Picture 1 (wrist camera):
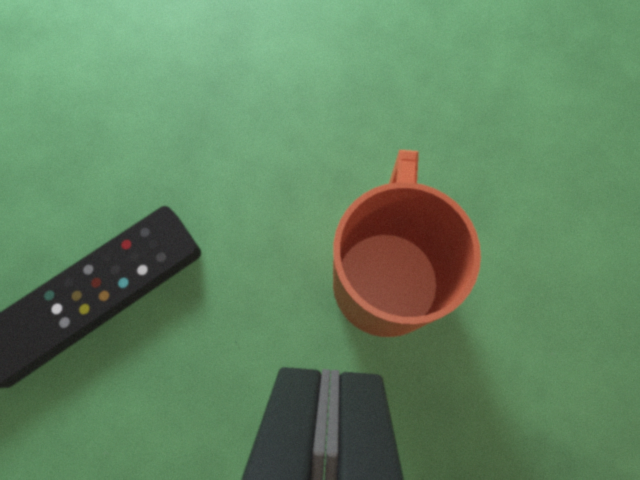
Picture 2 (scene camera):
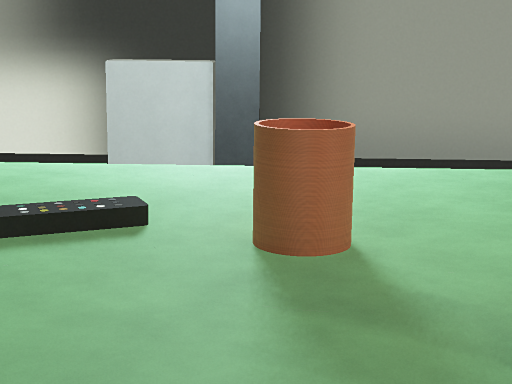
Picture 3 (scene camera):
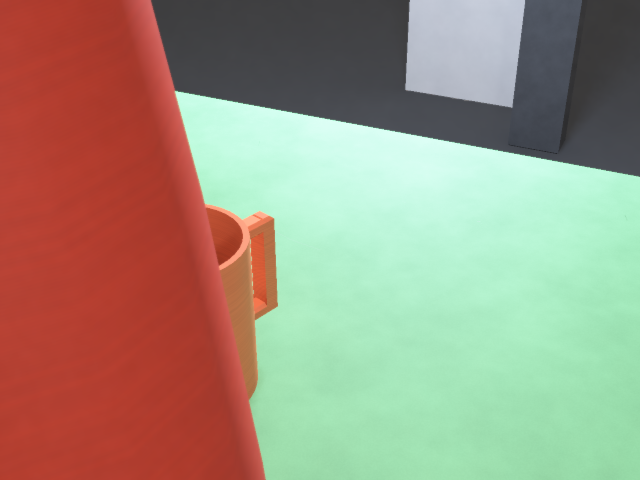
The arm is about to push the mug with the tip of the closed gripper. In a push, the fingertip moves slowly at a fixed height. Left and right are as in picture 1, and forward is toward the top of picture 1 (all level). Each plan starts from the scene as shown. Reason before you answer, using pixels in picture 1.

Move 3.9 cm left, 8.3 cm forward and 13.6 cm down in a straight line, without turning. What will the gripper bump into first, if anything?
Path of the gripper's tip: (329, 389) to (267, 241)
Height above the table: 20.3 cm to 6.7 cm
Nothing is in the way.
Answer: Nothing

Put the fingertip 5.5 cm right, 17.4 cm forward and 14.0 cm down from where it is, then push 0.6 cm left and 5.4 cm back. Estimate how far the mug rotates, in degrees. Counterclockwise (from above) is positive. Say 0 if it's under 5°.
Center of mass: (393, 262)
Path: (408, 115) to (404, 188)
Looking along the push, its line passes 0.1 cm left of the center of mass.
That leaves almost no lever to turn it.
Answer: 0
